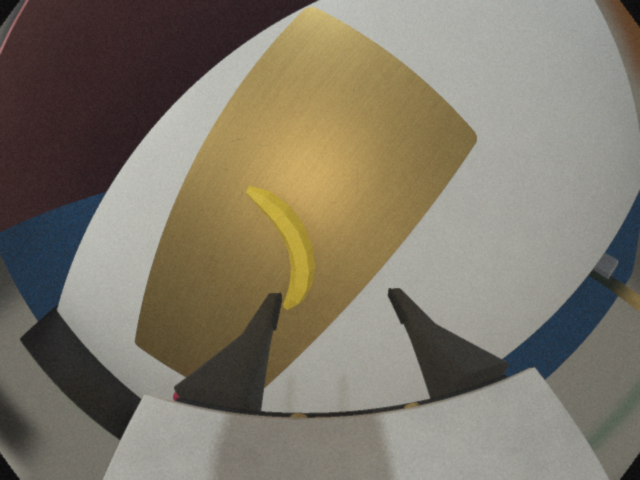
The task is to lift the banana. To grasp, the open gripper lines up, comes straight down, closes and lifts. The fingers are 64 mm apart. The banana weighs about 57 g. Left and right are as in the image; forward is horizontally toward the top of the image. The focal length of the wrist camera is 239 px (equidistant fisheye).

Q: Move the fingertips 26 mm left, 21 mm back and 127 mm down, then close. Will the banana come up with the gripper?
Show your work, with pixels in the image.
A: Open fingertips: [273, 248] and [330, 247]
Their height above the table: 3 mm
Way in: clear.
The fingers overlap it by 21 mm from their tips.
Width at the pads: 27 mm
Once gripped, the pads press on it about 10° from head-on.
Weight: about 57 g
Center of mass: [292, 250], 7 mm horizontally from the middle of where it's gripped
The pads can hold that.
Answer: Yes.
